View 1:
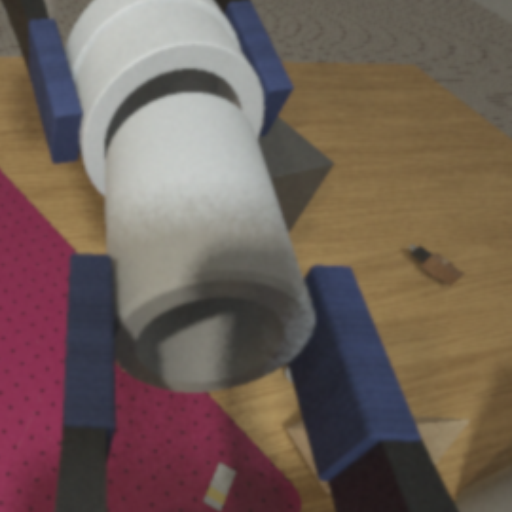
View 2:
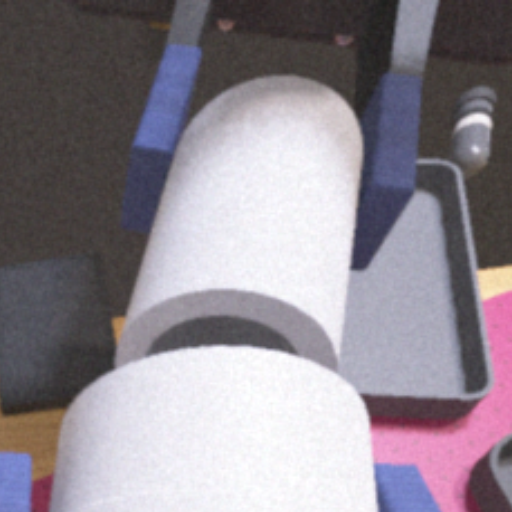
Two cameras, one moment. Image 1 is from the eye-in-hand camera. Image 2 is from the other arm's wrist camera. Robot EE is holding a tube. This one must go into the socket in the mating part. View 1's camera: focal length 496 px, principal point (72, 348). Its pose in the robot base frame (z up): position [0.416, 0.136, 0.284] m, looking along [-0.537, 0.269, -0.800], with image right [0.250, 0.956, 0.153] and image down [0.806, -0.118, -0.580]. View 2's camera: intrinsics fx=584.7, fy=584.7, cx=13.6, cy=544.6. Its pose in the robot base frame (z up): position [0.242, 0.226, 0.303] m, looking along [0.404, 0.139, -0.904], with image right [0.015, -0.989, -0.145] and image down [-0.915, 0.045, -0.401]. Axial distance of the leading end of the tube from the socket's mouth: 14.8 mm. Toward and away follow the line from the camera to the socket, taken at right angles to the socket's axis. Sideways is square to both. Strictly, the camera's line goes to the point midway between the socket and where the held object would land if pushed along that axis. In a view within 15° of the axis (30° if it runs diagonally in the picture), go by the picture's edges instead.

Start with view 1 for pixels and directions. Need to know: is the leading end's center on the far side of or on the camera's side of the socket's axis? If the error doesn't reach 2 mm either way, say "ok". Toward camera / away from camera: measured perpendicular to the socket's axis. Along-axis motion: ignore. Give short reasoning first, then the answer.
View 1: leading end at (179, 166), socket at (172, 140)
View 2: leading end at (218, 373), socket at (202, 445)
Let g be the gap along the axis, d the offset away from view 1's camera, and s the offset to the right in view 1
s ≈ -1.0 mm
In view 1 it looks 6.7 mm out along the axis: 0.59 g + 0.81 d = 6.7
In view 2 it looks 13.1 mm out along the axis: 0.84 g - 0.39 d + 0.38 s = 13.1
Solving: g = 14.9 mm, d = -2.6 mm
=> camera's side

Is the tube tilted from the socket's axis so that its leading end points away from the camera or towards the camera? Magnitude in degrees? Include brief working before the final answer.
If it were straight, the tube would be seen about 39° from end-on
It's seen about 36° from end-on
Its tail end leans 39 - 36 = 3° towards the camera, so its leading end points away from the camera
=> 3° away

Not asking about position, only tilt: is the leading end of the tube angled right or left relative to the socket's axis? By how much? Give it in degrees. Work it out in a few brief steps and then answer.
Leading end at (179, 166)
50 mm back along its center line: (203, 316)
If it were straight, that would be at (239, 314)
The difference has a component of 33.3 px left
At about 5.15 px/mm, that's 33.3 / 5.15 = 6.5 mm
Its tail end leans asin(6.5 / 50) = 7° that way, so its leading end points right
=> 7° right

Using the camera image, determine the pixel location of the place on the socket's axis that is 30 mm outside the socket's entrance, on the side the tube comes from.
(201, 209)

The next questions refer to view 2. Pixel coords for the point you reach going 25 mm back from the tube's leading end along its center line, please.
(238, 276)

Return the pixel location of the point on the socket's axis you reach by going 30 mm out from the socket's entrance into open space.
(206, 316)

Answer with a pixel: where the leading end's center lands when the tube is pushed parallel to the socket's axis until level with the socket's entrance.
(217, 441)

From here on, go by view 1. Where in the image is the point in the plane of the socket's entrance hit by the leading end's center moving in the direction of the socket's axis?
(166, 134)

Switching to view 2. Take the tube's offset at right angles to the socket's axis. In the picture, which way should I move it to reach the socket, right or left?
left
